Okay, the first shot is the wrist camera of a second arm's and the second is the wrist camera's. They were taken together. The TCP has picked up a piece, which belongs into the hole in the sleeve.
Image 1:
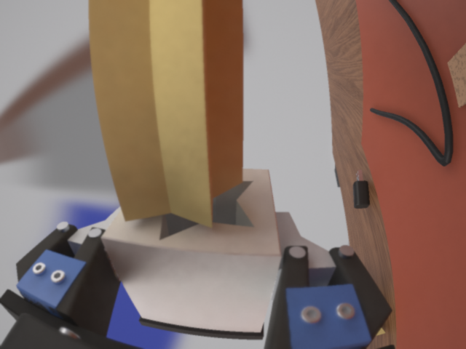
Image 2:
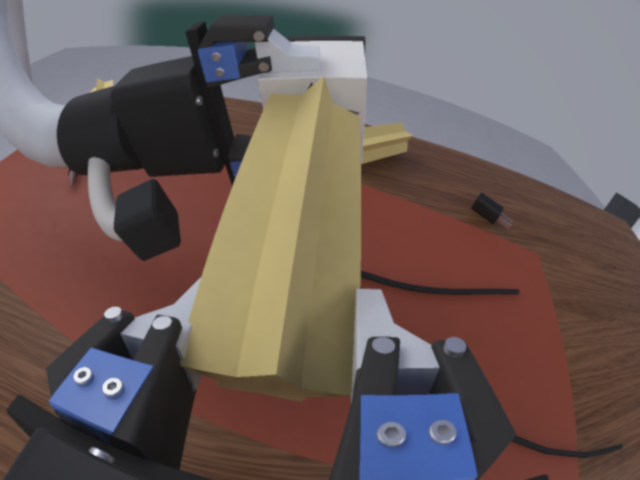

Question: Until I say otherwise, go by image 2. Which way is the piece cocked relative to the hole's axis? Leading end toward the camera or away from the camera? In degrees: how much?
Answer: away, 1 degree

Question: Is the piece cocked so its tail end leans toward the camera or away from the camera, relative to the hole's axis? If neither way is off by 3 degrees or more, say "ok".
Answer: ok

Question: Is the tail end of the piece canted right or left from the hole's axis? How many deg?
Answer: left, 1 degree

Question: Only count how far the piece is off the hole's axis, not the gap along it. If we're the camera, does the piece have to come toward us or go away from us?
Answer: away from us

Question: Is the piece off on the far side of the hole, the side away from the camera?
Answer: No

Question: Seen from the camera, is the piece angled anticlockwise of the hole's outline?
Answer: No

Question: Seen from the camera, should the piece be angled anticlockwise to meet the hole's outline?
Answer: Yes

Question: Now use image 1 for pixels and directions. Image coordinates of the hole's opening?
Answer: [199, 198]

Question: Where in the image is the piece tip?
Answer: [180, 191]

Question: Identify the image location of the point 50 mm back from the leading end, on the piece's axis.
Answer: [166, 33]

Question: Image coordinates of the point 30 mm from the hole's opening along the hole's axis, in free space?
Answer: [194, 110]

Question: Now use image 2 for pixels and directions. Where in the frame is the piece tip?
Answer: [312, 116]

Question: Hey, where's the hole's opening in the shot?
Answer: [314, 123]

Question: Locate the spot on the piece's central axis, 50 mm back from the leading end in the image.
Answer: [297, 191]

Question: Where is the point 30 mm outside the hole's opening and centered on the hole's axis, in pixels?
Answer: [307, 164]

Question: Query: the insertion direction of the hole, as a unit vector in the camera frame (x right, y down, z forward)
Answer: [0.09, -0.80, 0.59]

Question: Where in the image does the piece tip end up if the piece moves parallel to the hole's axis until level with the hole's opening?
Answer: [312, 113]

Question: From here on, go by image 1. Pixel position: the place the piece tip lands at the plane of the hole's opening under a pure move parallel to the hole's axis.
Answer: [181, 197]
